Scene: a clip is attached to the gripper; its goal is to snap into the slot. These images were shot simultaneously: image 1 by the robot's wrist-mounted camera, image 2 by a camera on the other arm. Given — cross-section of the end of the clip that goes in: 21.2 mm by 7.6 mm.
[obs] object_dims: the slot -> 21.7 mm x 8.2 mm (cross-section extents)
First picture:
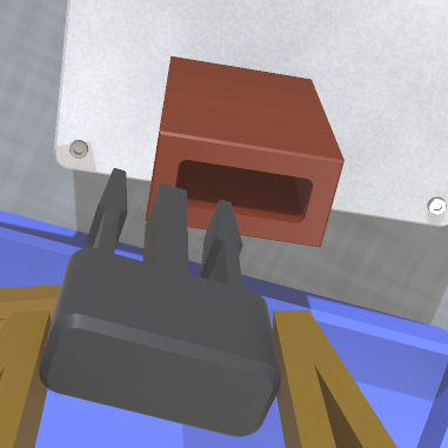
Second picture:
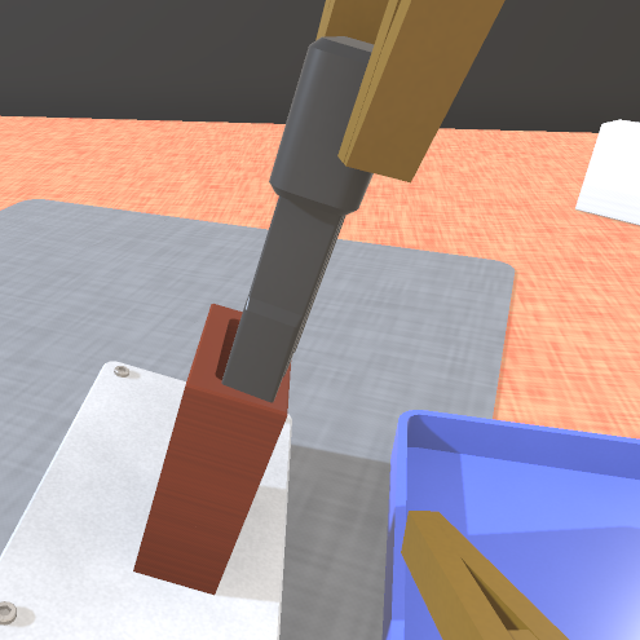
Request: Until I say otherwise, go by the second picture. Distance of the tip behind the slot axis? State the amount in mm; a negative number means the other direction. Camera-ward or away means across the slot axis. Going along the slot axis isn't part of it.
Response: -11.7
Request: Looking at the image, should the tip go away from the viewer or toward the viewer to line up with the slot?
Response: Away
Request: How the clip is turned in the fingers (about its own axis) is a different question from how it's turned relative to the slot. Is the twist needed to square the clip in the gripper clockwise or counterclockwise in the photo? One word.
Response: counterclockwise
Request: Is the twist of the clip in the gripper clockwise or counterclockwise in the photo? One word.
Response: clockwise
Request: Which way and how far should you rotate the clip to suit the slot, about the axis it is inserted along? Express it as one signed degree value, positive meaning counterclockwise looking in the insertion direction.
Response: +9°
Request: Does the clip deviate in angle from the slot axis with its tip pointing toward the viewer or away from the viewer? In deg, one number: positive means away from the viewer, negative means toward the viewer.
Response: -2
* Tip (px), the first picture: [165, 206]
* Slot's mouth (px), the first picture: [242, 192]
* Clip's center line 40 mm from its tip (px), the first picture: [161, 370]
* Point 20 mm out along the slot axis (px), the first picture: [248, 254]
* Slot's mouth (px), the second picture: [245, 352]
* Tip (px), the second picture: [261, 364]
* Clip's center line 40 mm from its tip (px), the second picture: [362, 69]
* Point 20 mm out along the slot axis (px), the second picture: [283, 240]
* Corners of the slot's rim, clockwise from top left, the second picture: [229, 317], [272, 329], [264, 393], [214, 378]
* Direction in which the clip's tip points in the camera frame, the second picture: [-0.23, 0.80, 0.55]
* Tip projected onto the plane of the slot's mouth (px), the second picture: [251, 393]
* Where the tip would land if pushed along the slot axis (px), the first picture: [167, 192]
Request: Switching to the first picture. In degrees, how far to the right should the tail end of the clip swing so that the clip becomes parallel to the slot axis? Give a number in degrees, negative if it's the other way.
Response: -2
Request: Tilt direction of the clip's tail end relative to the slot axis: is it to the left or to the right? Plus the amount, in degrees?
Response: Right, 2°
